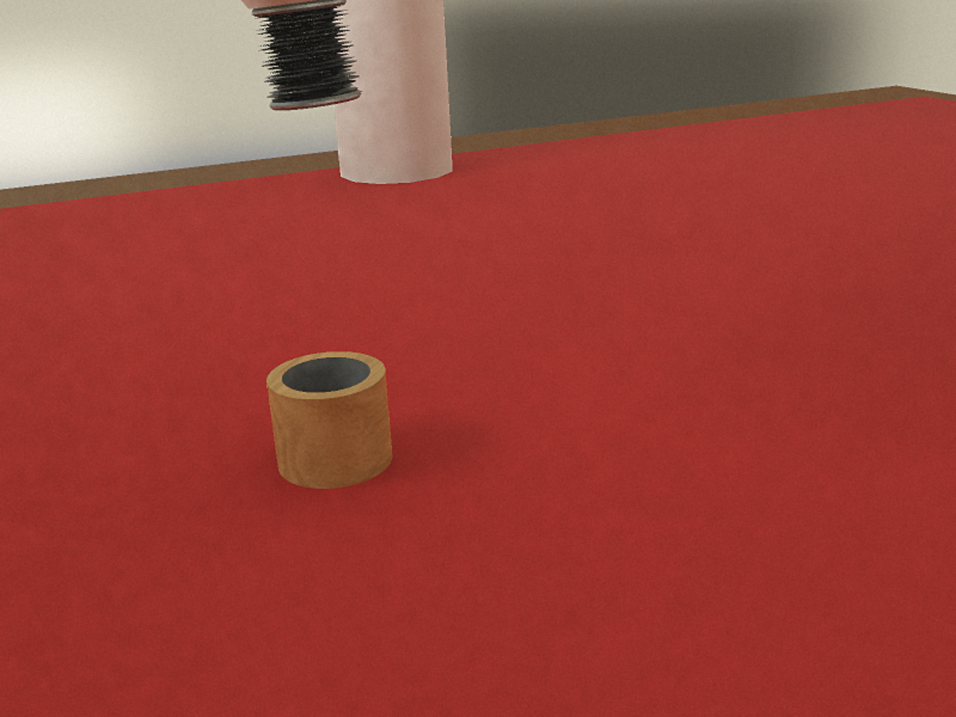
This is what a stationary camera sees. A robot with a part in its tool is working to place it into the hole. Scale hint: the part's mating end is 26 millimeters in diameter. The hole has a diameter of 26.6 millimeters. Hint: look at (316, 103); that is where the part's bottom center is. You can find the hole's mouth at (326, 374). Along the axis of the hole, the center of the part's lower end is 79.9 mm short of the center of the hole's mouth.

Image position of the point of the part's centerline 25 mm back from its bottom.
(299, 6)
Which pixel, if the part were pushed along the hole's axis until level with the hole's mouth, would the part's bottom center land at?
(343, 371)
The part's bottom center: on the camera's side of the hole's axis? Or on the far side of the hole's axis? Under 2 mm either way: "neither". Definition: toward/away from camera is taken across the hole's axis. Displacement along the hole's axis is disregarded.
neither
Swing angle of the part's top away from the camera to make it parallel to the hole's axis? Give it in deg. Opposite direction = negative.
-3
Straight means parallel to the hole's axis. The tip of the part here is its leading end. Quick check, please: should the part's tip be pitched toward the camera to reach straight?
No
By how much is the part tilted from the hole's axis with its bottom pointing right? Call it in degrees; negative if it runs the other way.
4
